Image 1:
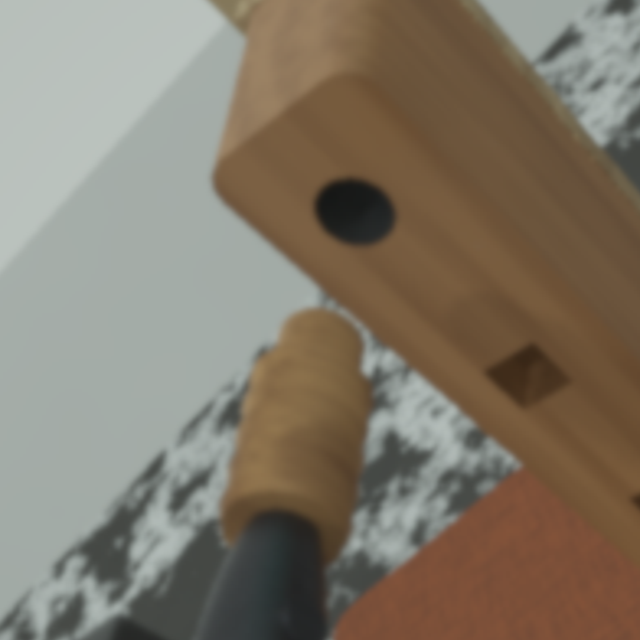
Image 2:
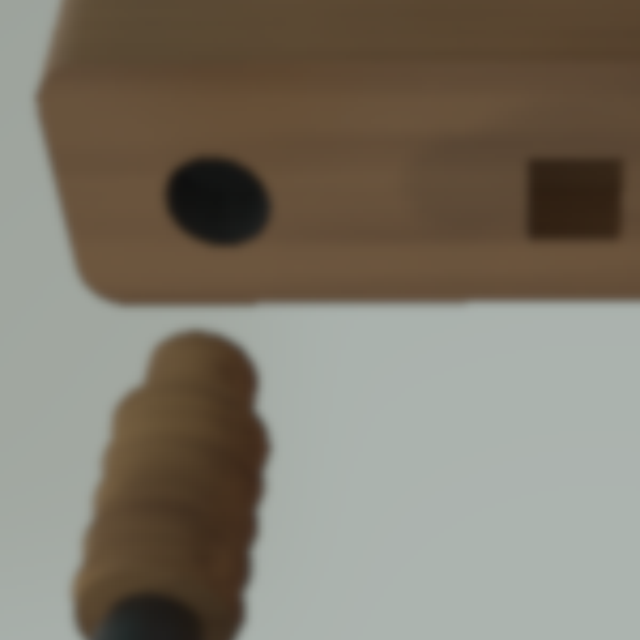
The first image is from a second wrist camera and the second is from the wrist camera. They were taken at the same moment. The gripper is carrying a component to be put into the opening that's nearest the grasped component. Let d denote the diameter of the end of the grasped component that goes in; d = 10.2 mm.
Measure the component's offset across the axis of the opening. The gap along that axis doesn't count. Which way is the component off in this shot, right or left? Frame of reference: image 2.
It's off to the right.
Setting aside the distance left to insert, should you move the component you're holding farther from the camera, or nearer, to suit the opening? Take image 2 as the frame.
Nearer
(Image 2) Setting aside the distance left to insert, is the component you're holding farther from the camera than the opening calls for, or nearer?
Farther
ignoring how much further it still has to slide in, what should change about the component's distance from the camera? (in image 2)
make it closer
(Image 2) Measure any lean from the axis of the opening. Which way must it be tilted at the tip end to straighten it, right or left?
left
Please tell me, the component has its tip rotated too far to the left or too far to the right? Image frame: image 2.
Too far to the right.
